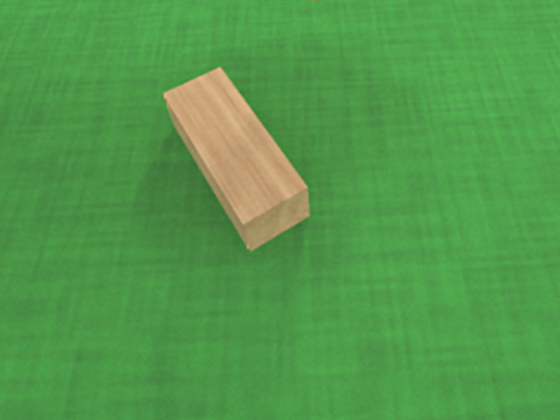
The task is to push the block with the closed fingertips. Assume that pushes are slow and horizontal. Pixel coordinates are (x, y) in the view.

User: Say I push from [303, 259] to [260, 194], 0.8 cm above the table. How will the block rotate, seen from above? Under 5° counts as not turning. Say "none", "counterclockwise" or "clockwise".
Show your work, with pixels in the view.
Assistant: In the view, it goes mostly up.
The center of mass is at [234, 153]. Projected to the push's height, it's at [235, 158].
The push's line passes through the center of mass.
Pushing up, through the center of mass, slides it with almost no turn.
Answer: none
